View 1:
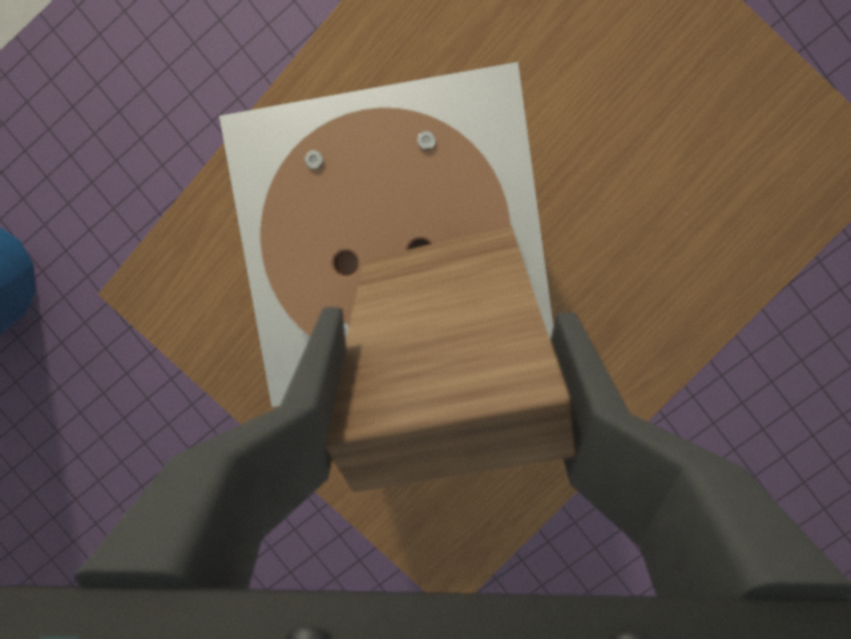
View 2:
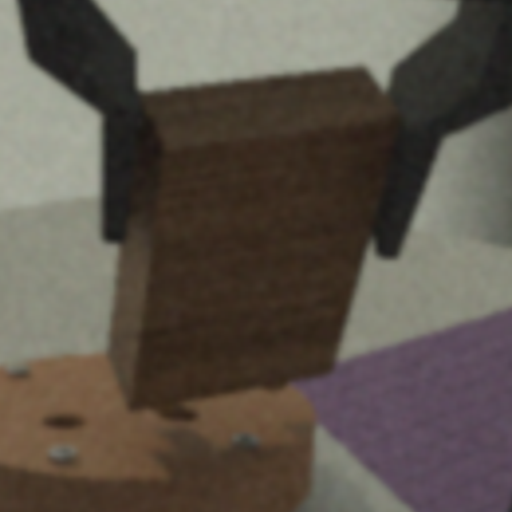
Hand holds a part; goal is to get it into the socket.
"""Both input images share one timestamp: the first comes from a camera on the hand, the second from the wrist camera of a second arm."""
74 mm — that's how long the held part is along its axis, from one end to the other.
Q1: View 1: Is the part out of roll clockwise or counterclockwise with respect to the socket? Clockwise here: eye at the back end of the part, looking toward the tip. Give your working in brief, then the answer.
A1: Across its tip, its midline runs from [392, 265] to [492, 241]
Matched to the socket, that would run from [391, 261] to [493, 245]
So it's rolled about 6° counterclockwise
Final answer: counterclockwise

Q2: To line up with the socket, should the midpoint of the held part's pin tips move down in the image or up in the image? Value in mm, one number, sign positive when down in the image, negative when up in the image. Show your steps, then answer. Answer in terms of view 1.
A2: Tip at [441, 253], socket at [382, 257]
Gap along the axis ≈ 5.3 mm
Pushed straight in, it lands at [442, 254]
Its miss has a component of 2.8 px up in the image
Scale that way ≈ 3.17 px/mm
Offset = 2.8 / 3.17 = 0.9 mm
Final answer: +0.9

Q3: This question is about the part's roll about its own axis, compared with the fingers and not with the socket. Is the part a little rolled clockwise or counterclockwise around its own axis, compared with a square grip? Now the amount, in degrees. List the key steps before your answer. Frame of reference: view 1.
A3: Across its tip, its midline runs from [392, 265] to [492, 241]
Square in the fingers, that would run from [390, 252] to [493, 254]
So it's rolled about 17° counterclockwise
Final answer: 17° counterclockwise

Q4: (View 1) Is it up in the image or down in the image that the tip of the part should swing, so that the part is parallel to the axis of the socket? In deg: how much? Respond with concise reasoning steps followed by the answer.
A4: Tip at [441, 253]
50 mm back along its center line: [446, 362]
If it were straight, that would be at [438, 238]
The difference has a component of 125.2 px down in the image
At about 4.77 px/mm, that's 125.2 / 4.77 = 26.2 mm
Its back end leans asin(26.2 / 50) = 32° that way, so its tip points up in the image
Final answer: 32° down
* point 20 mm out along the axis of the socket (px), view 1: [372, 253]
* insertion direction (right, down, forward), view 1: [0.05, -0.08, 1.00]
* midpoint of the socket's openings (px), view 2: [123, 417]
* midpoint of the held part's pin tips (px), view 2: [215, 389]
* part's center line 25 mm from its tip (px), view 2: [232, 304]
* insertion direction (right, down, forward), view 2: [0.02, 0.96, 0.28]
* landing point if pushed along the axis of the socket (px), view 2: [214, 414]

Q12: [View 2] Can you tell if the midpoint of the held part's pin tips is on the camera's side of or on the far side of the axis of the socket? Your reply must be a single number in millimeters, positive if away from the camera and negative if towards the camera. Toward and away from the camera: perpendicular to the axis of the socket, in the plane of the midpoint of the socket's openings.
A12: +3.0

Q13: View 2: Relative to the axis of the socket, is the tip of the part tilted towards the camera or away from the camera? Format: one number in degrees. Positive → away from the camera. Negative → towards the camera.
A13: +31
